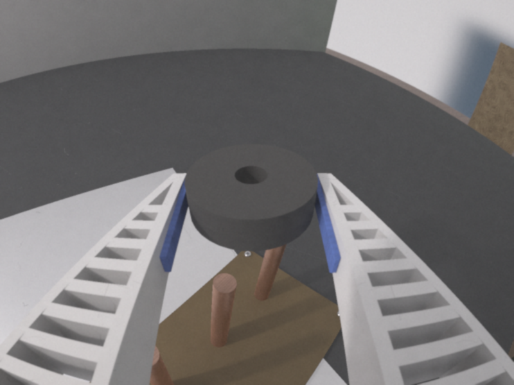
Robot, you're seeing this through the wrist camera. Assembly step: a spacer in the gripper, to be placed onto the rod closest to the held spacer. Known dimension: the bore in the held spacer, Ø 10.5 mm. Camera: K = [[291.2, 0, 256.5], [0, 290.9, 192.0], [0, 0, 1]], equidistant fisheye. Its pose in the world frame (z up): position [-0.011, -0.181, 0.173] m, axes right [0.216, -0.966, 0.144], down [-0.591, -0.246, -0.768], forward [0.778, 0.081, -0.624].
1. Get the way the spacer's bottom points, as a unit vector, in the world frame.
[0.00, -0.15, -0.99]
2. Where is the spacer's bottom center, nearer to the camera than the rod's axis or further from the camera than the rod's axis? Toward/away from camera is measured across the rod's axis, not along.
further
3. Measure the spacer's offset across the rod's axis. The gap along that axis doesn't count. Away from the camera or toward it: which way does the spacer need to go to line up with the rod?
toward
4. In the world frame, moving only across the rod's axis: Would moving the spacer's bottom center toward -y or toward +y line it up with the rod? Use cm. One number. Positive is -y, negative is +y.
-0.45
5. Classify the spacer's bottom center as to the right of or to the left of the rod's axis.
right
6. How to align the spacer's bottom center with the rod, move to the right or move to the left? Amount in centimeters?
left, 0.56 cm
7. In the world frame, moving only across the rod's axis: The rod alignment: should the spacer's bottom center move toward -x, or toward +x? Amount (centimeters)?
-x, 0.80 cm
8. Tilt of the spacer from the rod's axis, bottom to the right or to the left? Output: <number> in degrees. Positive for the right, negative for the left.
8
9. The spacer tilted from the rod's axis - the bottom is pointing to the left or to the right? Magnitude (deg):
right, 8°
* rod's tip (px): (224, 282)
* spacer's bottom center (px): (251, 205)
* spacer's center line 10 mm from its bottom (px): (251, 181)
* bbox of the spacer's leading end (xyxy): [190, 172, 313, 252]
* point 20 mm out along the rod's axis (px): (228, 253)
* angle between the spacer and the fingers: 90°
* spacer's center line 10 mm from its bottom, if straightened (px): (255, 182)
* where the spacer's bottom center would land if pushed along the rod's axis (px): (239, 271)
